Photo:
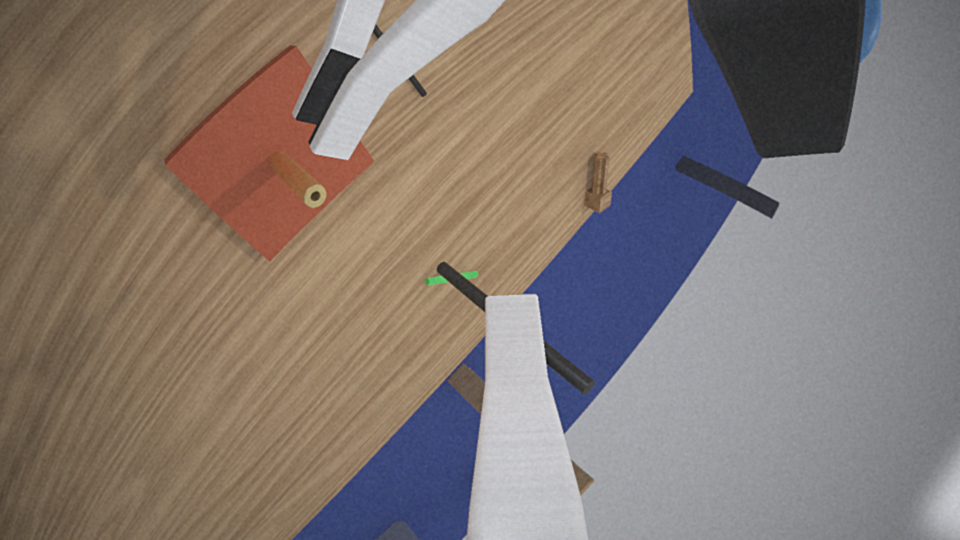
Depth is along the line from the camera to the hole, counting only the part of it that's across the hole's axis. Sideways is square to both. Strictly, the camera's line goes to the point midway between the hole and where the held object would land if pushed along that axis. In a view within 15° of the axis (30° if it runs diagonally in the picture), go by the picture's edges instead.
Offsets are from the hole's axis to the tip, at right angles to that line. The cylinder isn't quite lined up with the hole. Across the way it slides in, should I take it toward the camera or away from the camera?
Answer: toward

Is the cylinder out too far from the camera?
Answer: Yes

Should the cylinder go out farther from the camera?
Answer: No

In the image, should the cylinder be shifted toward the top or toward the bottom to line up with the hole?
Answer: Toward the bottom

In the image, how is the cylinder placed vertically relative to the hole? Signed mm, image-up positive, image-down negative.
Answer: +11.7 mm

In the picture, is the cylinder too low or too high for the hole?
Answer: It's too high in the picture.

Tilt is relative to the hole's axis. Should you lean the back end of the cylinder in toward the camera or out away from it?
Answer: away
